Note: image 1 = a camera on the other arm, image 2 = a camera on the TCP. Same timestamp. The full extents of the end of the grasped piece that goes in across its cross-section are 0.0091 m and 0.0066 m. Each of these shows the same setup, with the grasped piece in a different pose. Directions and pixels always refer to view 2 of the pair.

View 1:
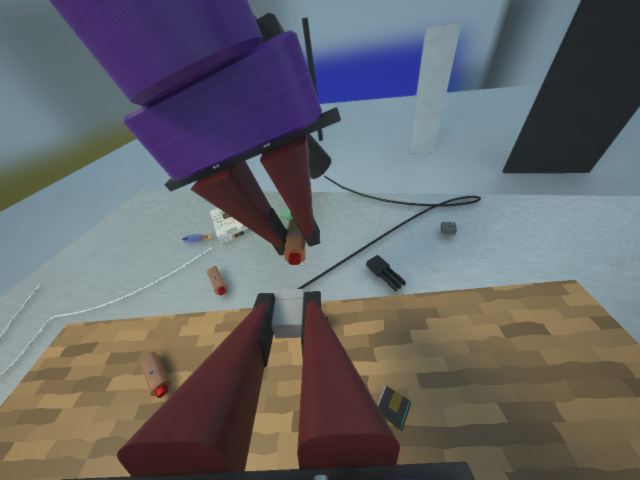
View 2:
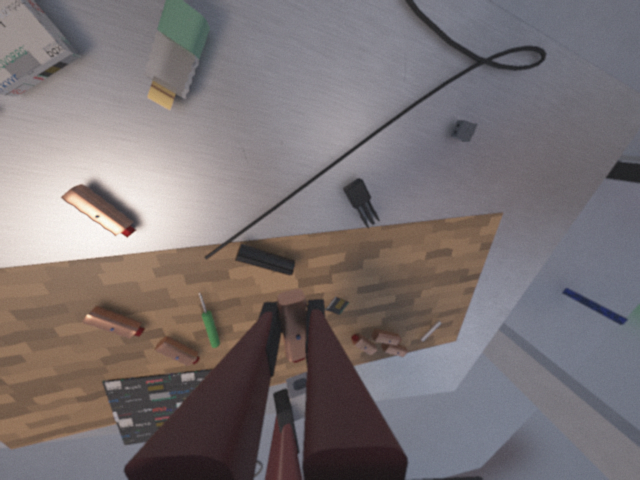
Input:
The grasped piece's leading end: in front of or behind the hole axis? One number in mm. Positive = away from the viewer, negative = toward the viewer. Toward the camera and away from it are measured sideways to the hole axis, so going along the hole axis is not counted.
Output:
-3

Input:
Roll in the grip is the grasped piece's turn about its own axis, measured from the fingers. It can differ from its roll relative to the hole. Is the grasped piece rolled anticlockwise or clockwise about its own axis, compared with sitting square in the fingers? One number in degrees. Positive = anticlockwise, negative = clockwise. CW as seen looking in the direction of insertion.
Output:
20

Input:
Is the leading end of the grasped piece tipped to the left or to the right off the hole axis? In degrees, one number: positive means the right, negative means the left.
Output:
0

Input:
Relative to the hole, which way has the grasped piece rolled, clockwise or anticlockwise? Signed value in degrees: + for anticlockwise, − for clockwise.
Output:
0

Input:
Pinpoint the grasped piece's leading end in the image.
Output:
(298, 357)

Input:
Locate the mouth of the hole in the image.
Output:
(300, 384)

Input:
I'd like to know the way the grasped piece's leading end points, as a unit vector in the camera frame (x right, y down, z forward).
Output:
[0.05, 0.92, 0.38]

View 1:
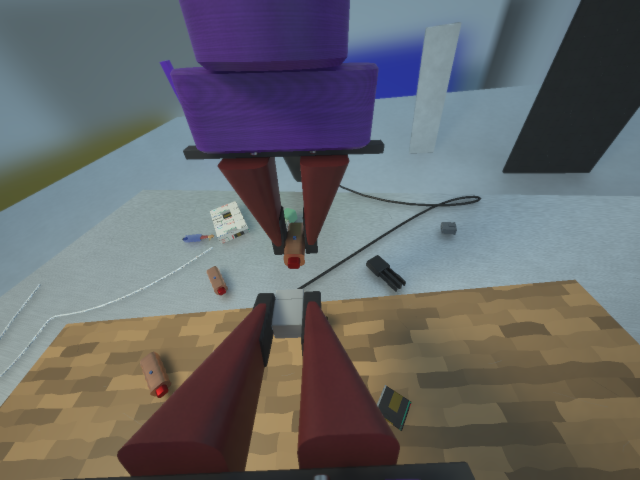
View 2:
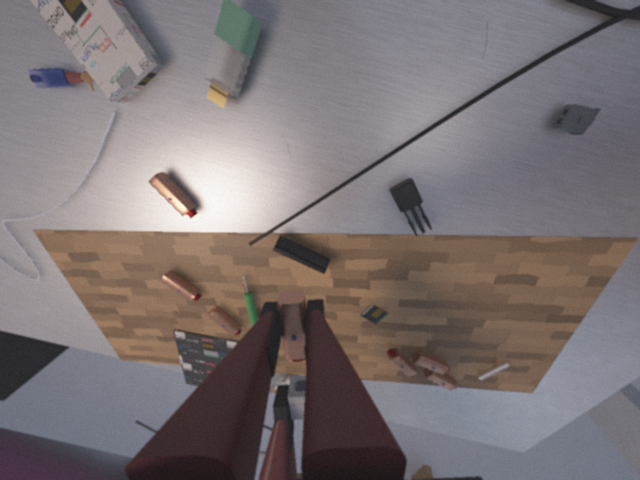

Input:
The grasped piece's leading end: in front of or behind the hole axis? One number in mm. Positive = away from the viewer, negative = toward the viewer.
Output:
0

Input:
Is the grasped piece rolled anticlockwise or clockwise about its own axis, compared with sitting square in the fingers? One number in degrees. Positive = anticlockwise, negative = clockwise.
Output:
0

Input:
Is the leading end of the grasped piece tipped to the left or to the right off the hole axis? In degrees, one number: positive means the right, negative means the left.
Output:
0

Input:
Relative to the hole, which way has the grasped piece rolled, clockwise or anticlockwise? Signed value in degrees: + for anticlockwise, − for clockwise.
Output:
0

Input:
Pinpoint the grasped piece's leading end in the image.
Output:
(298, 357)

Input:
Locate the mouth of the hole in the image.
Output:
(301, 385)

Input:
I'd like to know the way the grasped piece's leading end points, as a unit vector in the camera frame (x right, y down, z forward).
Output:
[0.05, 0.92, 0.39]

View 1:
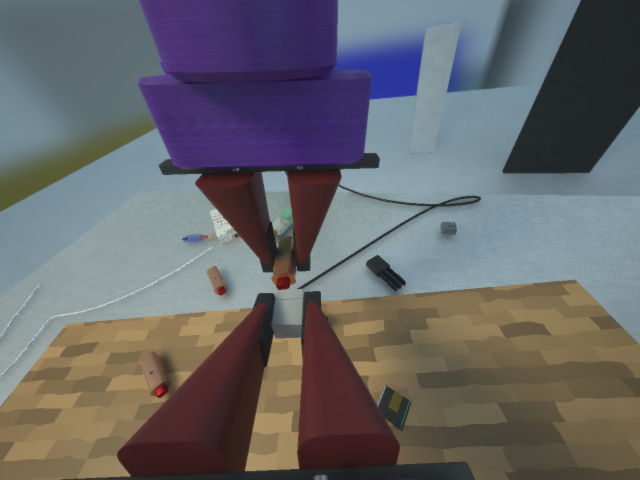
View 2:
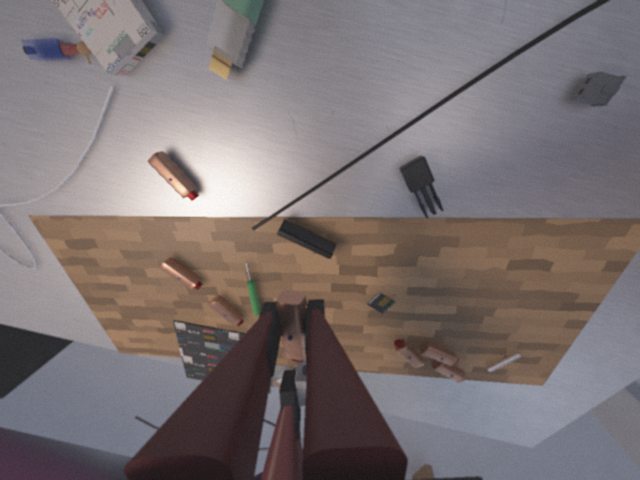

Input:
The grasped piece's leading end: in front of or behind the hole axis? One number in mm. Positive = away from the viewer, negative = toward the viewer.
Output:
3

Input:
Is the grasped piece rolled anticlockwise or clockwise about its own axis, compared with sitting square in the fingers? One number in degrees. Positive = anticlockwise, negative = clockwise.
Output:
-17

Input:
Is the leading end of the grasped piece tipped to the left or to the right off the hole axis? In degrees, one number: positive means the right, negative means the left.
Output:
0

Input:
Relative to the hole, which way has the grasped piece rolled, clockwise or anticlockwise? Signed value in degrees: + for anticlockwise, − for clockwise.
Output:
-17

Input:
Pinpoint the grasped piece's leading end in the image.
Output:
(298, 357)

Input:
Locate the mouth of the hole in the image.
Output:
(309, 369)

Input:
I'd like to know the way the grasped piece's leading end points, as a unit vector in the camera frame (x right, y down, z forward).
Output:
[0.05, 0.92, 0.39]

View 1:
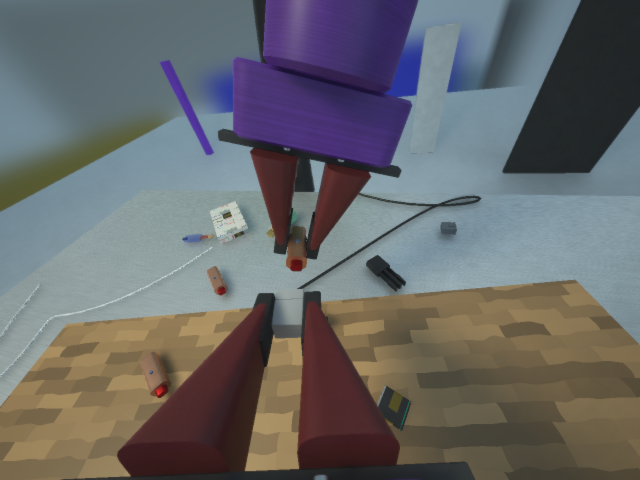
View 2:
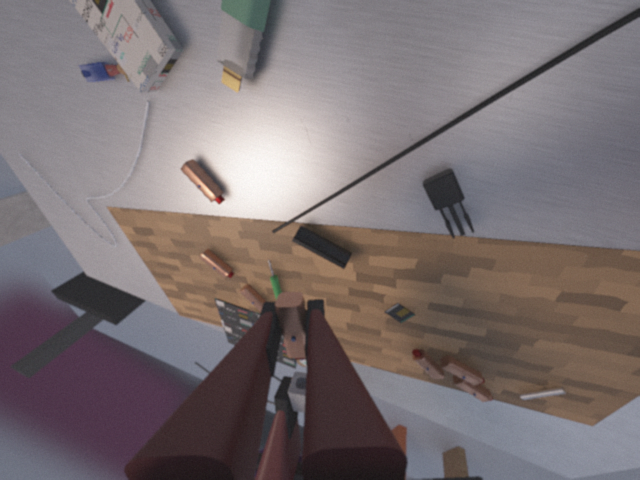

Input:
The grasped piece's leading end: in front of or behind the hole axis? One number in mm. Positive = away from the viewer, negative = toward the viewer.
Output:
2

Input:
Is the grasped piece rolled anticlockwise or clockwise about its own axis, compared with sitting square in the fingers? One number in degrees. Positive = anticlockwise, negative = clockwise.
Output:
-5

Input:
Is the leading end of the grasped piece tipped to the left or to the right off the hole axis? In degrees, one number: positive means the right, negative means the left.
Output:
0

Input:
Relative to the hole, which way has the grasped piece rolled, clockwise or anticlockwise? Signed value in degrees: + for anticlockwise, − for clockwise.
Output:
8

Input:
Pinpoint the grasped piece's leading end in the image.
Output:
(301, 354)

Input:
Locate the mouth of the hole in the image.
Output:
(303, 383)

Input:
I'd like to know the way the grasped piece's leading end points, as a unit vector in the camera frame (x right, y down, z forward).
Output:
[0.11, 0.89, 0.45]

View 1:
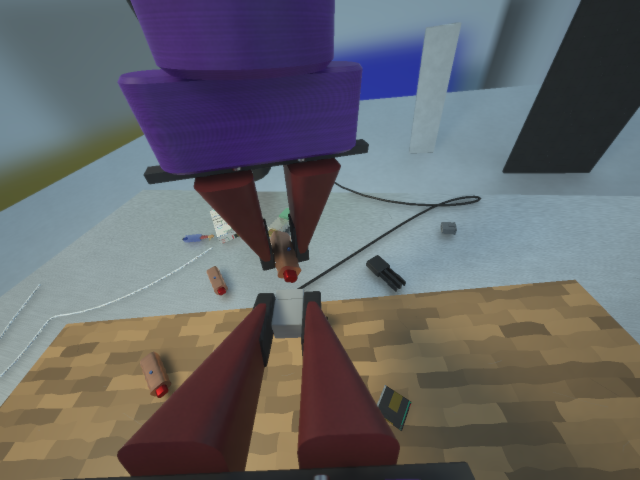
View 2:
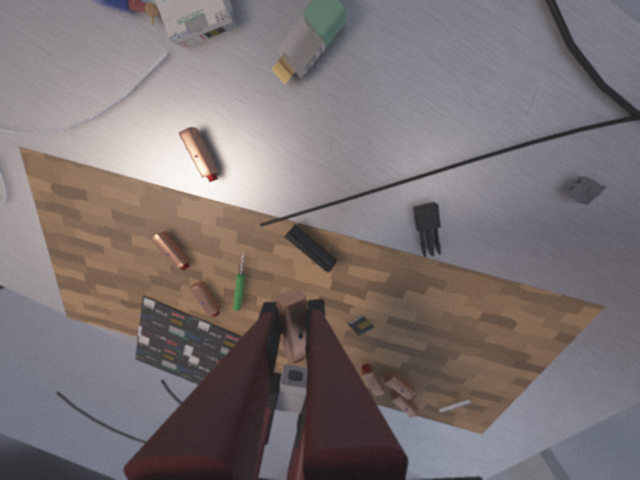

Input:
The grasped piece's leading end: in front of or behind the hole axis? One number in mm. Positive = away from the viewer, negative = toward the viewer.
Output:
1

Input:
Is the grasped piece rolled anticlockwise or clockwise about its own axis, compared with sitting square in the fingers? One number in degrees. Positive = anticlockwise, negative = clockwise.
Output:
31

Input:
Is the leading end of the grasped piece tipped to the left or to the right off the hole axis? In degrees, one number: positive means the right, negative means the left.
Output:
15

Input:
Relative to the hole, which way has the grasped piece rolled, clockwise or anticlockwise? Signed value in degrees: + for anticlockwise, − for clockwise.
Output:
31

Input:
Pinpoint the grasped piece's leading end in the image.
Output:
(298, 357)

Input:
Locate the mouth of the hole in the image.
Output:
(295, 375)

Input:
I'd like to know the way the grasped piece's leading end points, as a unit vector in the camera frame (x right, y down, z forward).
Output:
[0.05, 0.92, 0.39]

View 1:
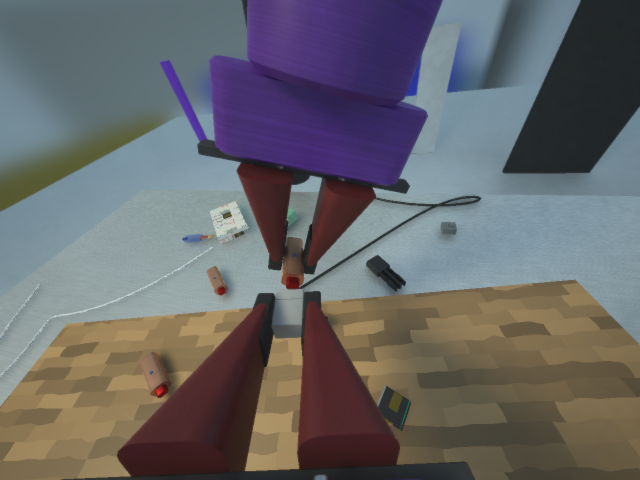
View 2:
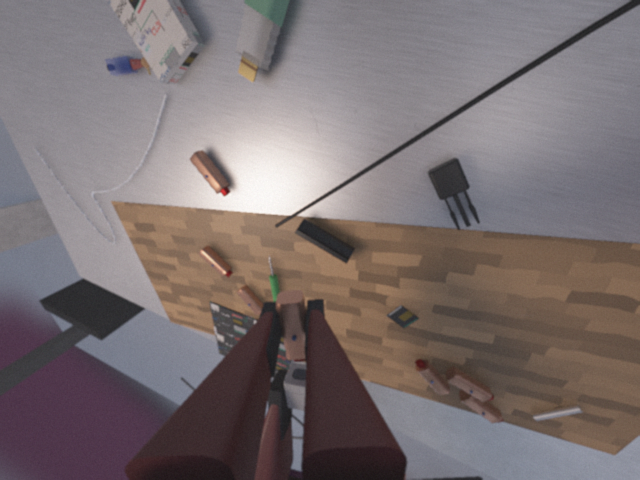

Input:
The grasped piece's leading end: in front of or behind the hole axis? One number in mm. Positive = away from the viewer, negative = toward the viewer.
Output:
3

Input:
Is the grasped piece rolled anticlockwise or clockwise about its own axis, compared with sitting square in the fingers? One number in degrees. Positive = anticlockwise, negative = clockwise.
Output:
0

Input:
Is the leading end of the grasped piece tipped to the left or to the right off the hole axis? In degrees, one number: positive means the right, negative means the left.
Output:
2

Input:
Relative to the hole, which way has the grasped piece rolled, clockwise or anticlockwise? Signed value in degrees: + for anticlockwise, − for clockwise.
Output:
13

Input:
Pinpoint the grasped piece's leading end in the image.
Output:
(300, 357)

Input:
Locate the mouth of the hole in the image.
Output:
(300, 374)

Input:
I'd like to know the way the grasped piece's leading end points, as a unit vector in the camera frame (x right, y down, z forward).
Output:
[0.09, 0.92, 0.38]
